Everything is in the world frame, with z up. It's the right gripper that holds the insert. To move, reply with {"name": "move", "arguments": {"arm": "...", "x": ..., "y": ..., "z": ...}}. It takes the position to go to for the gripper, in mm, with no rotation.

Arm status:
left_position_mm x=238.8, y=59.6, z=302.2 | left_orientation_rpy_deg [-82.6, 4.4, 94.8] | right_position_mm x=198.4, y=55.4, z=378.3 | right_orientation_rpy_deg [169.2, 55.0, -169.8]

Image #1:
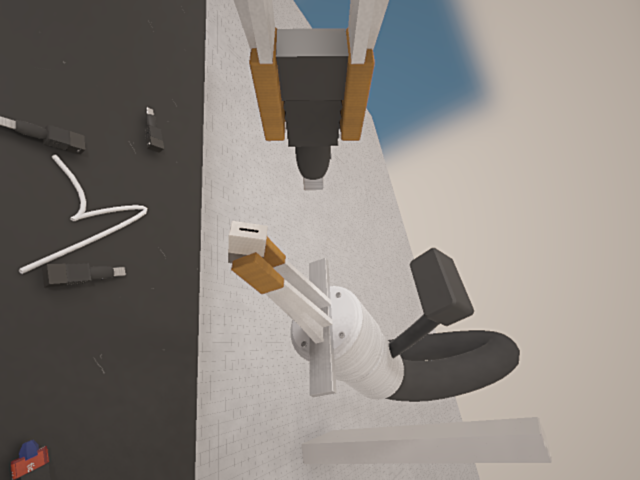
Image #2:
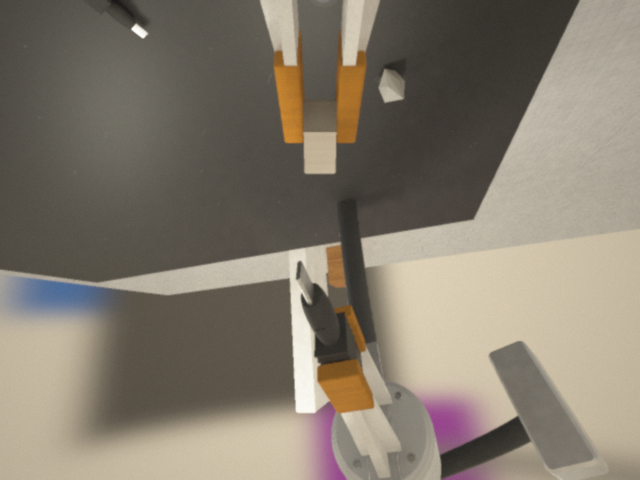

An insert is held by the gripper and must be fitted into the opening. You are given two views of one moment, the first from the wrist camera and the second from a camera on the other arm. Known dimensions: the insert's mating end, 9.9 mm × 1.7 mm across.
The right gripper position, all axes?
x=198.4, y=55.4, z=378.3
